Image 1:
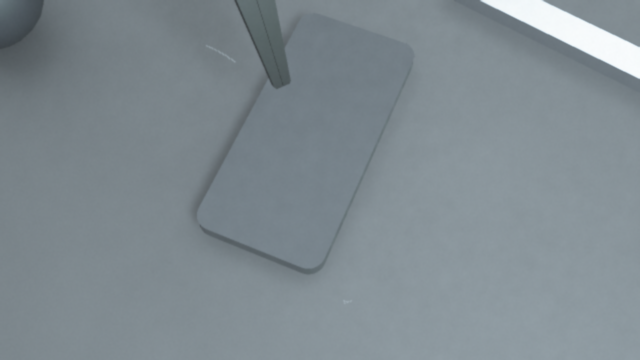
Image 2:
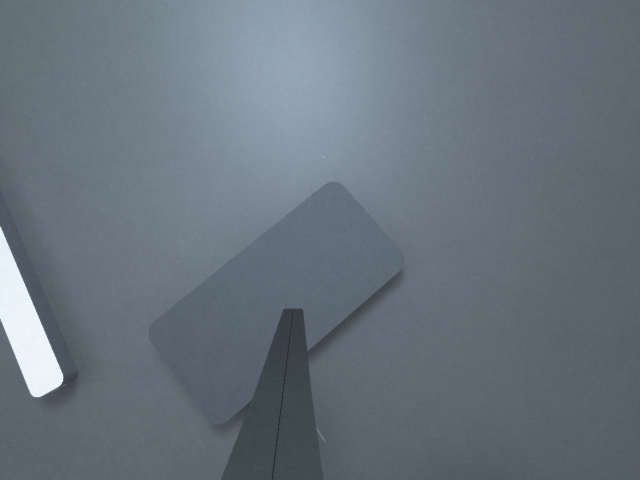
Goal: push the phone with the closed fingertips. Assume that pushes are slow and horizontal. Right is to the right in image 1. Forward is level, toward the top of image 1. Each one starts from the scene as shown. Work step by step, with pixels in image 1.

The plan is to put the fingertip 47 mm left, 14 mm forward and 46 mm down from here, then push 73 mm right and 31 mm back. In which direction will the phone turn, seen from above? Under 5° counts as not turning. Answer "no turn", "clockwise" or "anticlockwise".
Center of mass: [311, 134]
Path: [197, 110] to [337, 162]
Looking along the push, its line passes 10 mm right of the center of mass.
Pushing on the right turns it counterclockwise.
Answer: anticlockwise

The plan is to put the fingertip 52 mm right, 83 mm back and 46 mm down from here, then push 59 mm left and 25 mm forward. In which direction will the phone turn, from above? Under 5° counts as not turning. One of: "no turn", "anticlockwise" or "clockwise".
Center of mass: [311, 134]
Path: [392, 285] to [268, 237]
Looking along the push, its line passes 61 mm left of the center of mass.
Pushing on the left turns it clockwise.
Answer: clockwise

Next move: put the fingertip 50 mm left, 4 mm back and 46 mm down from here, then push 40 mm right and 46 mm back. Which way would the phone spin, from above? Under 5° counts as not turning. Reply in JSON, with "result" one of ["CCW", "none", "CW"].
Center of mass: [311, 134]
Path: [190, 139] to [263, 221]
Looking along the push, its line passes 49 mm right of the center of mass.
Pushing on the right turns it counterclockwise.
Answer: {"result": "CCW"}
